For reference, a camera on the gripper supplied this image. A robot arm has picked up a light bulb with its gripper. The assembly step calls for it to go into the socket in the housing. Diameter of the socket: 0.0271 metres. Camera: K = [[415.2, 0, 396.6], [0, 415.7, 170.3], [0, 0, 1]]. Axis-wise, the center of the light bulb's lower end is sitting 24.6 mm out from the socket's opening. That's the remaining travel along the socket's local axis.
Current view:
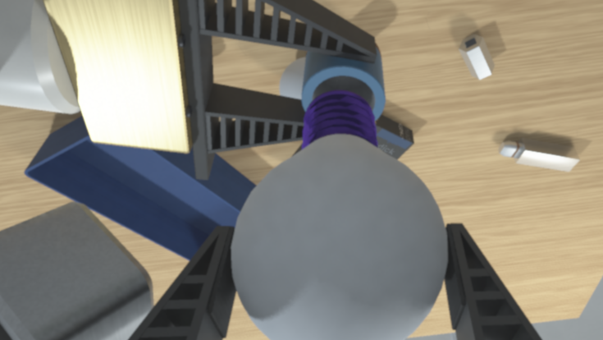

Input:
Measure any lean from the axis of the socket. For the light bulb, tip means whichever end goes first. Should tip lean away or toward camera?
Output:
toward
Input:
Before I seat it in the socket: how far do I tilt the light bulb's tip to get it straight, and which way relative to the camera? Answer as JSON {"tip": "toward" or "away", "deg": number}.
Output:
{"tip": "toward", "deg": 5.3}
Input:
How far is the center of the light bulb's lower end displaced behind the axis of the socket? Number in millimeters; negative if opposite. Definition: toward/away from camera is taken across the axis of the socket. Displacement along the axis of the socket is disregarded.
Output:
-12.5
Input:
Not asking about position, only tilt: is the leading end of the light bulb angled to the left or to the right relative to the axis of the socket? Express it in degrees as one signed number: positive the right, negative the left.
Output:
-1.4
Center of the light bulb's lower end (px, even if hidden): [339, 117]
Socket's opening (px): [343, 101]
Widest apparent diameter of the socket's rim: 63 px
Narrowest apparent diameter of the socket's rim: 49 px
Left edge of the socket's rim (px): [312, 100]
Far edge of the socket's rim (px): [343, 124]
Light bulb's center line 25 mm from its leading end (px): [341, 163]
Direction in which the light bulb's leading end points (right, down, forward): [-0.11, -0.69, 0.72]
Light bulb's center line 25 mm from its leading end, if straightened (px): [339, 168]
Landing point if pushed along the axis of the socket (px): [340, 77]
